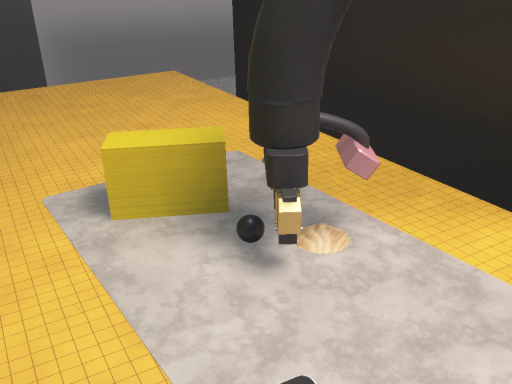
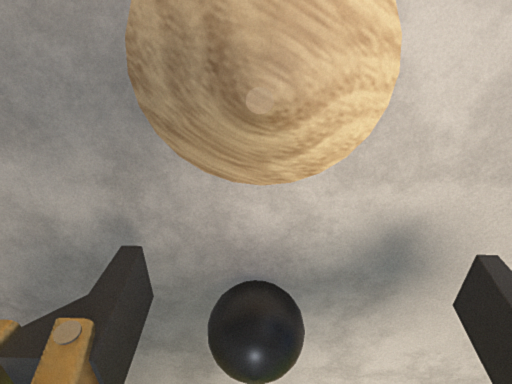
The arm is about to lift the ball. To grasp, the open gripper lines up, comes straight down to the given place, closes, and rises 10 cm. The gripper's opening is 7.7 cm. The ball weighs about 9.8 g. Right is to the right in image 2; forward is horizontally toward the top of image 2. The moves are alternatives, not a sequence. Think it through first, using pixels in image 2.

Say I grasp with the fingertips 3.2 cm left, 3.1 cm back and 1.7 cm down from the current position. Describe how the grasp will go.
Open fingertips: (83, 296) and (312, 303)
Their height above the table: 0.9 cm
Way in: clear.
The fingers overlap it by 2.3 cm from their tips.
Width at the pads: 3.0 cm
Once gripped, the pads press on it head-on.
Weight: about 9.8 g
Center of mass: (256, 330), 0.6 cm horizontally from the middle of where it's gripped
The pads can hold that.
Answer: It's held firmly, and lifts cleanly.

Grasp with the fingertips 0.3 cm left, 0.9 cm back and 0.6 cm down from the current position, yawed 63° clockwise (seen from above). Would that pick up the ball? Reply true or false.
Open fingertips: (218, 175) and (336, 357)
Their height above the table: 2.0 cm
Way in: clear.
The fingers overlap it by 0.6 cm from their tips.
They only catch its edge, so the first finger pushes it aside.
Answer: false
